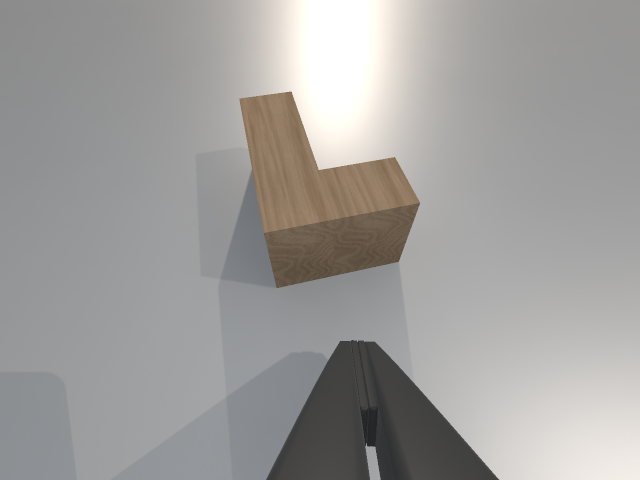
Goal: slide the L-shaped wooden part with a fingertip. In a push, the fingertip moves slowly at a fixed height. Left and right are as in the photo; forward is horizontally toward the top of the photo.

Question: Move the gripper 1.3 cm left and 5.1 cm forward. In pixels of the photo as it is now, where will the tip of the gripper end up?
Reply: [313, 218]

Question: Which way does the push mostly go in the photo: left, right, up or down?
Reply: up

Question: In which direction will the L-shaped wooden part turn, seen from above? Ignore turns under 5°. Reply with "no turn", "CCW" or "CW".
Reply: no turn

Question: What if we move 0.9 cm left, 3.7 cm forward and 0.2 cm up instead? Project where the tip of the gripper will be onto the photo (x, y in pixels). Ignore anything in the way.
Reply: [323, 245]
